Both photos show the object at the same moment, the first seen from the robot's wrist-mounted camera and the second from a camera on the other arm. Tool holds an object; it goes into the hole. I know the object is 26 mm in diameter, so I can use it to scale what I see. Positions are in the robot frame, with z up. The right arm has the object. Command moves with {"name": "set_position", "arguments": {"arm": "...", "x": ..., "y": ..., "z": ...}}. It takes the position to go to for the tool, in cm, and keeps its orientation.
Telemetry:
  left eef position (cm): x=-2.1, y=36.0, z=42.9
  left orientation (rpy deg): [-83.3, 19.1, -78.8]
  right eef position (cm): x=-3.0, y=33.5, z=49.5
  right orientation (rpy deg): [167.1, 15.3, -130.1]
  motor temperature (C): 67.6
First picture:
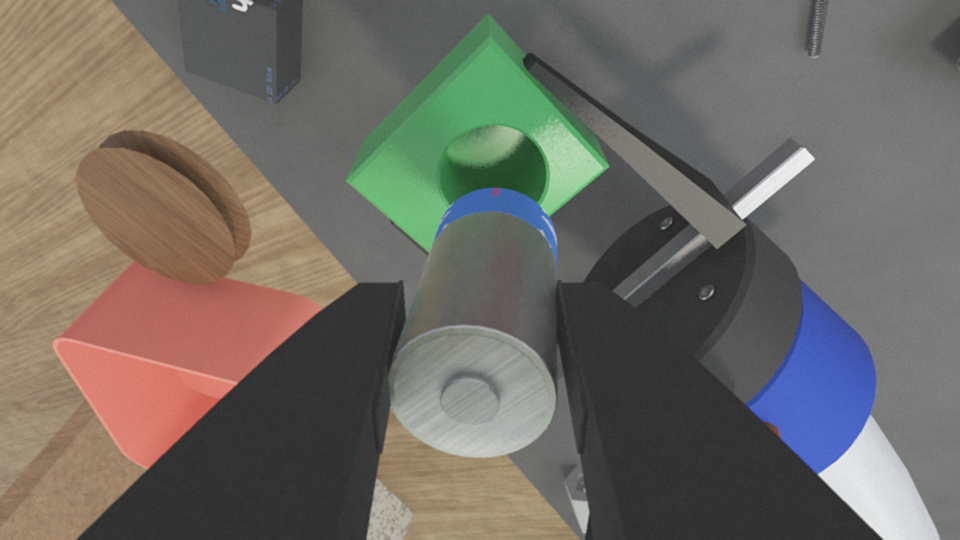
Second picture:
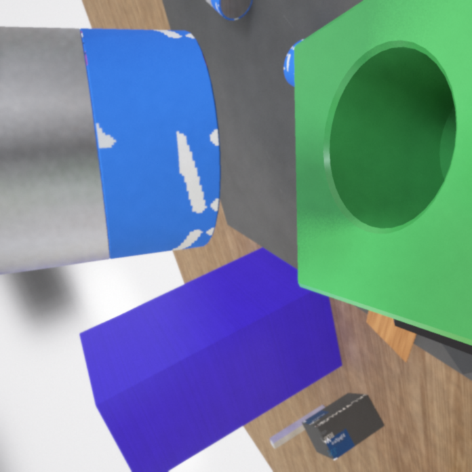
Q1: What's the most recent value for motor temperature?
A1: 67.6 C
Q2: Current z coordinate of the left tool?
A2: 42.9
